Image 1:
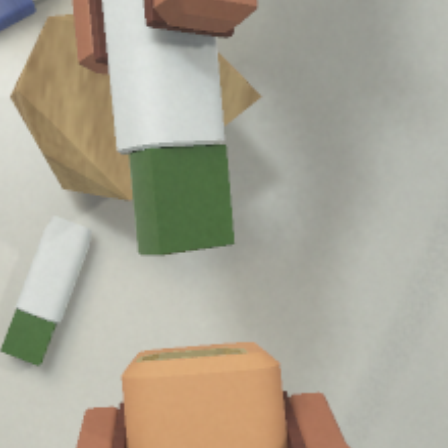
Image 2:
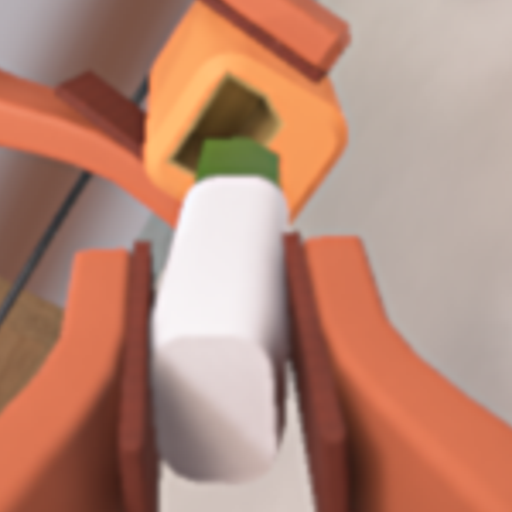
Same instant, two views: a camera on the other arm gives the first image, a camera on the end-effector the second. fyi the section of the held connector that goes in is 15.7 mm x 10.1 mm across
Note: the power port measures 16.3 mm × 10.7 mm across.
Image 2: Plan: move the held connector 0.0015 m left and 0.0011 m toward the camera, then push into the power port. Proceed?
Not yet. Tilt the held connector's back end 6° right and 5° away from the camera, pivoting on its tip. Turn it 36° clockwise, as seen from its back end. Then make that move, and slide it straight in.
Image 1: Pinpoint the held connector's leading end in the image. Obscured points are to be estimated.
[180, 249]
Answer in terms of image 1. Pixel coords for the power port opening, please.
[191, 354]
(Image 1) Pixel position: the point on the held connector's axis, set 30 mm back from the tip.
[164, 72]
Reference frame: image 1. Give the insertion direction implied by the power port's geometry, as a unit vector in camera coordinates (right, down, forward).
[0.09, 1.00, -0.04]
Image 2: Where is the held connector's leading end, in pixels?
[245, 192]
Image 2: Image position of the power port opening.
[228, 136]
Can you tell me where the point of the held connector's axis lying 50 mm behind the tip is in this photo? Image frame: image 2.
[217, 382]
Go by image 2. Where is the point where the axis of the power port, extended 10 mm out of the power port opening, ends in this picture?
[231, 162]
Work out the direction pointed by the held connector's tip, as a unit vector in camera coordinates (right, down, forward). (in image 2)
[0.17, -0.24, 0.96]
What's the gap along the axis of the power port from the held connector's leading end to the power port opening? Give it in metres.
0.0177 m
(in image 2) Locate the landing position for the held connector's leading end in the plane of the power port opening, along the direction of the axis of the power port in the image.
[239, 141]
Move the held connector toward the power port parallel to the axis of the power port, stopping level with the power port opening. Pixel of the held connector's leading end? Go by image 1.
[190, 353]
